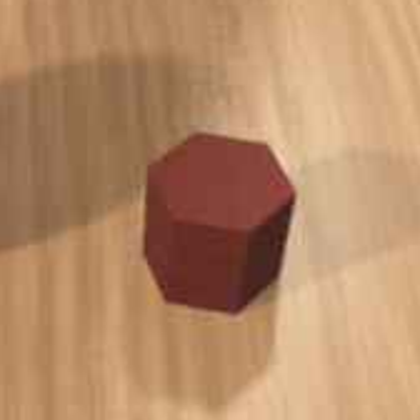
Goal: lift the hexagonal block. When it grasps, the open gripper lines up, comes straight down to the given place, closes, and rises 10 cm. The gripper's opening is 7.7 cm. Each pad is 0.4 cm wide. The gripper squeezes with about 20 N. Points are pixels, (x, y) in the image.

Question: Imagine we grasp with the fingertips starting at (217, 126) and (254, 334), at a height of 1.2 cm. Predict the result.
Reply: It's held firmly, and lifts cleanly.
